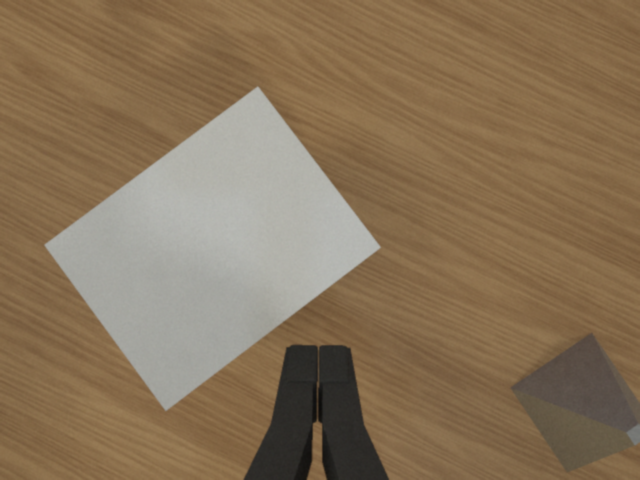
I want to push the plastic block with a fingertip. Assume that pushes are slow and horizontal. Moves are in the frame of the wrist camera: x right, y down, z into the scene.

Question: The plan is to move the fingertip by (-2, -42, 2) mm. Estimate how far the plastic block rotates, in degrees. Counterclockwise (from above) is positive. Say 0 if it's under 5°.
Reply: 30

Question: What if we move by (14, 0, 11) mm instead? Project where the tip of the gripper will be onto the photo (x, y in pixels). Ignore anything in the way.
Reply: (356, 356)

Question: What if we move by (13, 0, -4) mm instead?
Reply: (357, 370)

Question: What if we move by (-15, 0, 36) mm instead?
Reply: (283, 339)

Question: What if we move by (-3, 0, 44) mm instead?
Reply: (312, 334)

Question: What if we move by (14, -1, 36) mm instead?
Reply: (351, 336)

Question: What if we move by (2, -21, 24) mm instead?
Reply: (324, 295)
